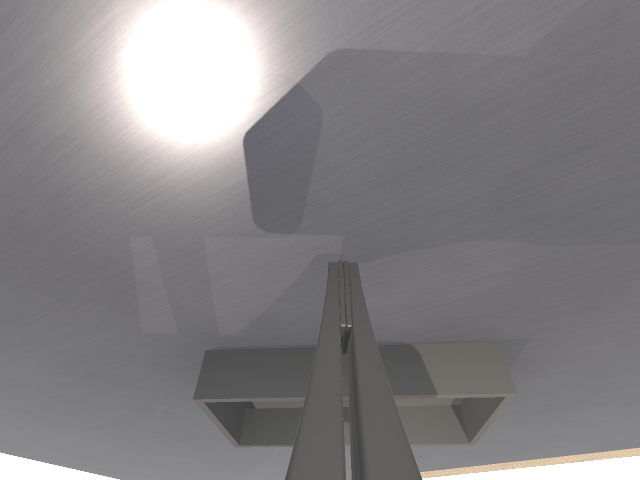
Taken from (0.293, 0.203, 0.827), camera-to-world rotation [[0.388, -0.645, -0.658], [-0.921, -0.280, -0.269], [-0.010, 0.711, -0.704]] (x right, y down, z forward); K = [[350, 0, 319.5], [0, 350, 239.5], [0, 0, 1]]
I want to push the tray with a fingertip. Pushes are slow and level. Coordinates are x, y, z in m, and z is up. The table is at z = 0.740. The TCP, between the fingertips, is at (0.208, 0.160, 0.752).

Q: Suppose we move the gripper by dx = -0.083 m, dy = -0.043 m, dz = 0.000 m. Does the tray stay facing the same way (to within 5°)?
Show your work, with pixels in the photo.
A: The push goes from (341, 276) to (347, 386).
In the photo, it goes mostly down.
The center of mass is at (350, 393). Projected to the push's height, it's at (350, 399).
The push's line passes through the center of mass.
Pushing down, through the center of mass, slides it with almost no turn.
Answer: Yes.
